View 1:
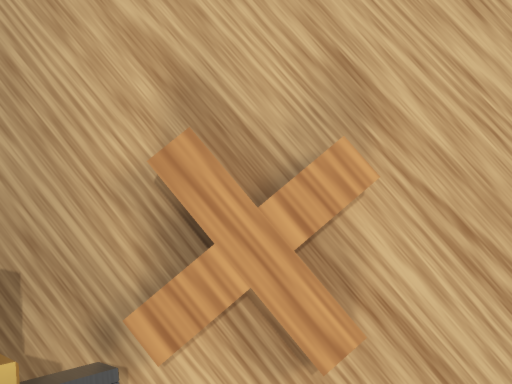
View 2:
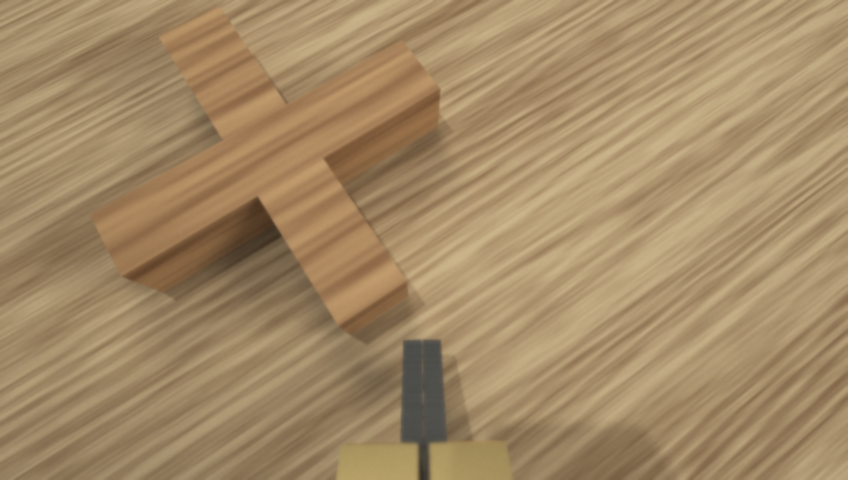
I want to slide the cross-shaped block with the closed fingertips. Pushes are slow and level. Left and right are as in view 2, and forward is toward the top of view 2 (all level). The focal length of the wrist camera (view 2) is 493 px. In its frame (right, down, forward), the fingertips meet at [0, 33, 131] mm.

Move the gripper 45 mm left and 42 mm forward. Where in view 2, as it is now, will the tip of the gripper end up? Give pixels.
[269, 213]

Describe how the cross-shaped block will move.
It slides, and turns clockwise by about 15° (seen from above).

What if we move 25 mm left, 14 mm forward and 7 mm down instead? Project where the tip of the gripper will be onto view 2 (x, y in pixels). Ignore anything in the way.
[336, 316]

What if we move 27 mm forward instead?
[422, 263]

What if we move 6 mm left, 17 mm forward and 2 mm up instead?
[400, 298]

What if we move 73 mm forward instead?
[422, 120]

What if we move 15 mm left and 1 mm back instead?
[366, 369]
